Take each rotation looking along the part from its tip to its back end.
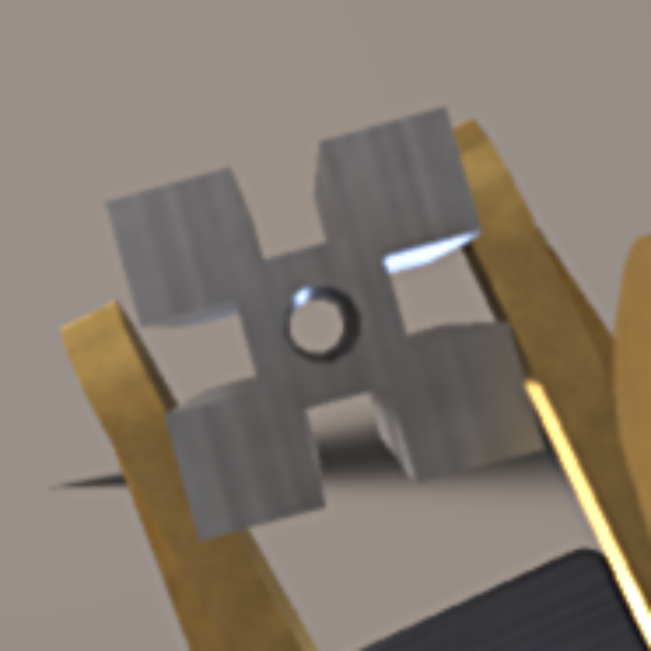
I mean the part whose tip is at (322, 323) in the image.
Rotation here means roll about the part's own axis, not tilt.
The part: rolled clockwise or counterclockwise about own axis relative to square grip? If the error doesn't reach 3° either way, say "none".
Clockwise
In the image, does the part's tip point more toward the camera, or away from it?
Toward
